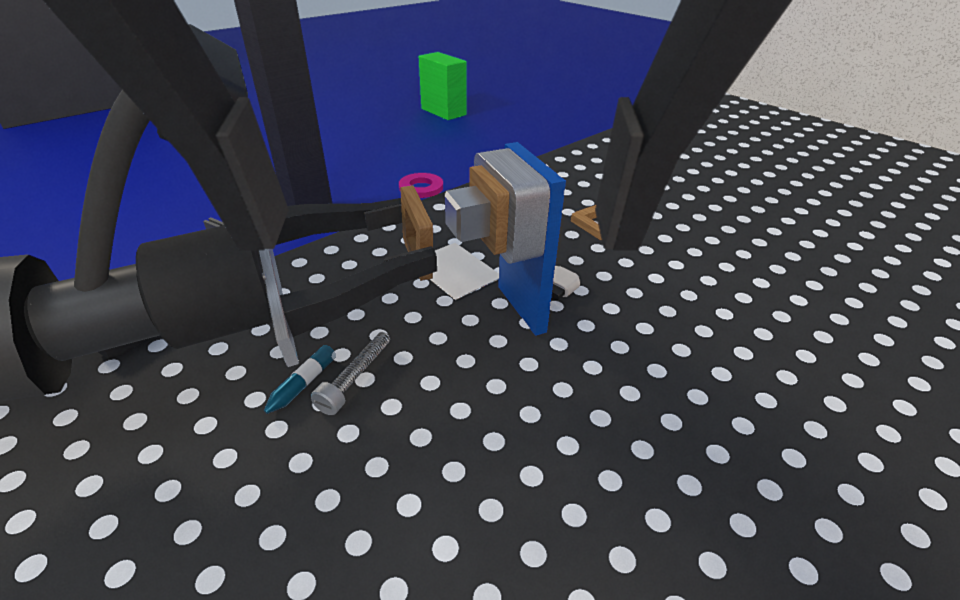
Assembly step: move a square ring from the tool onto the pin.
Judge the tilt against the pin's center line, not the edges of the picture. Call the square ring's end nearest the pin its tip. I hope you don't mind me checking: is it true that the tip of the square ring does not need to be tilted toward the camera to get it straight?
Yes

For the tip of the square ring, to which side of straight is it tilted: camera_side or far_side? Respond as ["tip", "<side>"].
["tip", "camera_side"]

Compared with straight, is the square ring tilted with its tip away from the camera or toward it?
It's tilted with its tip toward the camera.

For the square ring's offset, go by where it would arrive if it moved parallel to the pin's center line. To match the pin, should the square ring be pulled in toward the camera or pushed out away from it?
Pulled in

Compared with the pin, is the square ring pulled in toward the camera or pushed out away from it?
Pushed out

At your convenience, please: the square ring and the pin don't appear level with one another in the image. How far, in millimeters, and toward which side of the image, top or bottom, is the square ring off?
Toward the bottom, 5.8 mm

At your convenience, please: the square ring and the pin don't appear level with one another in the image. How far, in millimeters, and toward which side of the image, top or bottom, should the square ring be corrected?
Toward the top, 5.8 mm

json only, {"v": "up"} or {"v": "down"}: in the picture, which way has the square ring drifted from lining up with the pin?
{"v": "down"}
